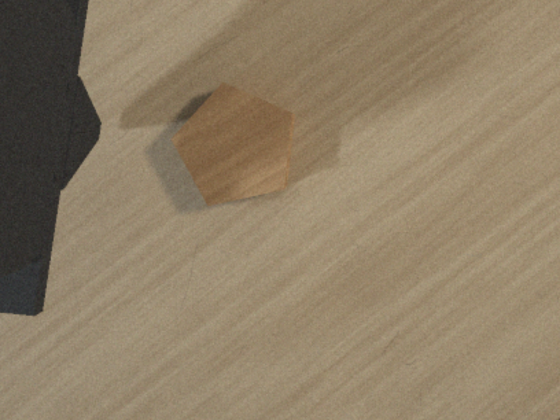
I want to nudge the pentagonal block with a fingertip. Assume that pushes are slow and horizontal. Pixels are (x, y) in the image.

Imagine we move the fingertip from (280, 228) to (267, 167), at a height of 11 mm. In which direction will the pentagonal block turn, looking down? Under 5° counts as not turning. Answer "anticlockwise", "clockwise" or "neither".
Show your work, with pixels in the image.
In the image, it goes mostly up.
The center of mass is at (238, 145).
The push's line passes right of the center of mass.
Pushing up, right of the center of mass, turns it counterclockwise.
Answer: anticlockwise
